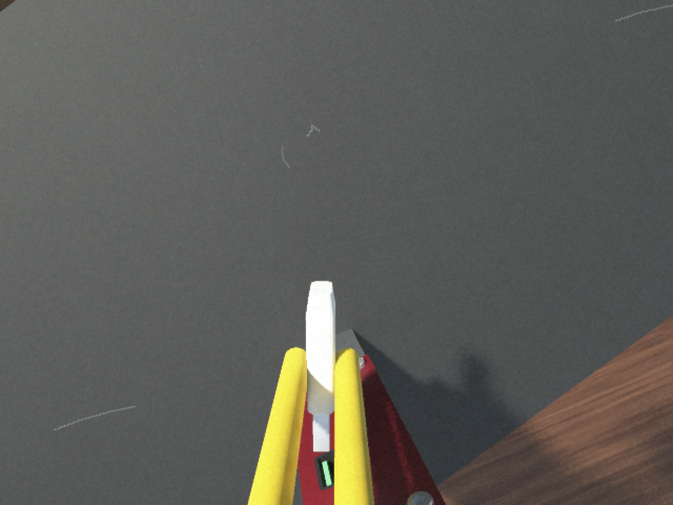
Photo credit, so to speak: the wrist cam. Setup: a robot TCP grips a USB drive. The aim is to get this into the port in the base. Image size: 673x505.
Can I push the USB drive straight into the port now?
No. Swing the USB drive's rear end 20° to the left, pivoting on its tip. Turn it 9° anticlockwise, as seen from its rear end. Shift the USB drive 1.6 mm to the left. Then guide it straight in.
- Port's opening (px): (328, 469)
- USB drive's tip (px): (322, 439)
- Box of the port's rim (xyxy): [317, 451, 340, 487]
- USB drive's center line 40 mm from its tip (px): (321, 303)
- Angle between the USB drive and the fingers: 90°
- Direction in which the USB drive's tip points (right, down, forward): [0.00, 0.98, 0.21]

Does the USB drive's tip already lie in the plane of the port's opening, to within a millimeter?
No
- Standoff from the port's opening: 9.4 mm
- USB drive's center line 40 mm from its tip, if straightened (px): (269, 316)
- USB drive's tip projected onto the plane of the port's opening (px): (333, 465)
